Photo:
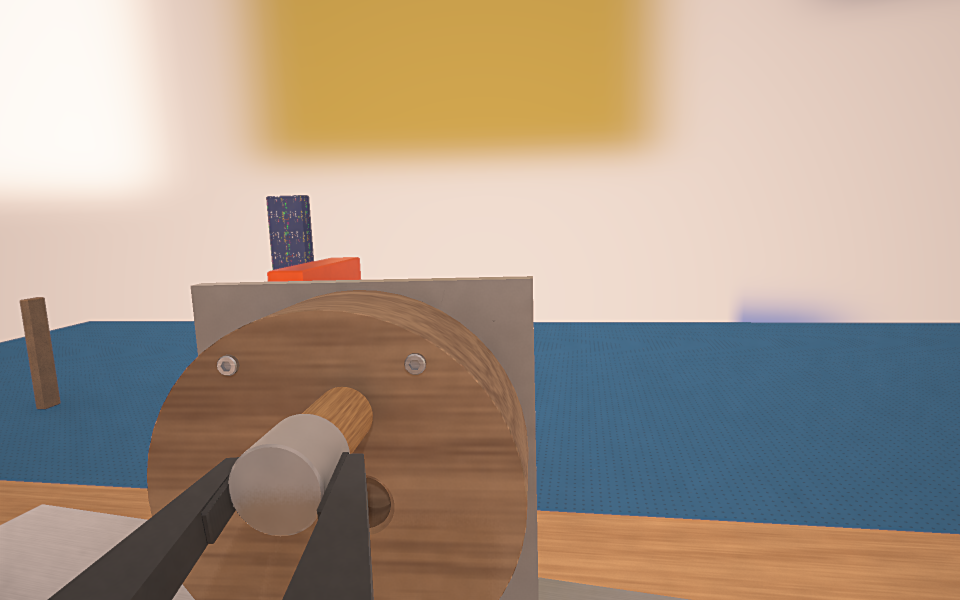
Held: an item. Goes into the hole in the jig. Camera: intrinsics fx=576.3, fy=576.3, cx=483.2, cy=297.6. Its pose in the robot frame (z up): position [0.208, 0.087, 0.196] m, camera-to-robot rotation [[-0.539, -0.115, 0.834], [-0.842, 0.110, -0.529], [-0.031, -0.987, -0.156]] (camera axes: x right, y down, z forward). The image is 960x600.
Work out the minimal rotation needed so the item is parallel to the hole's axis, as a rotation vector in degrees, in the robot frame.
[0, 0, 0]
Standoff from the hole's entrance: 6 mm
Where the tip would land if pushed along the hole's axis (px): (350, 407)

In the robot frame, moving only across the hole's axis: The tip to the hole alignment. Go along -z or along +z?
-z

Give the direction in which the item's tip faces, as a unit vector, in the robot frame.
[0.79, -0.61, 0.00]
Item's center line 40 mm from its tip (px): (282, 483)
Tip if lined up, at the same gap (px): (356, 515)

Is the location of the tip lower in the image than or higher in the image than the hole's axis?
Higher

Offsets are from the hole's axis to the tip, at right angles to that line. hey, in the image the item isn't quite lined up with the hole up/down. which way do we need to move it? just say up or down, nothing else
down

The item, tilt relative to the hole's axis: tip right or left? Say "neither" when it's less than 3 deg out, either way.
neither

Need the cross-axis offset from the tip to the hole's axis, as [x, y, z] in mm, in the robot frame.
[-0.9, -1.2, -29.8]
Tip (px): (344, 414)
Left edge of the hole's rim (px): (335, 503)
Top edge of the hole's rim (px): (361, 479)
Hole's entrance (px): (362, 505)
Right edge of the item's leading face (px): (372, 415)
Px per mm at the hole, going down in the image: 3.2
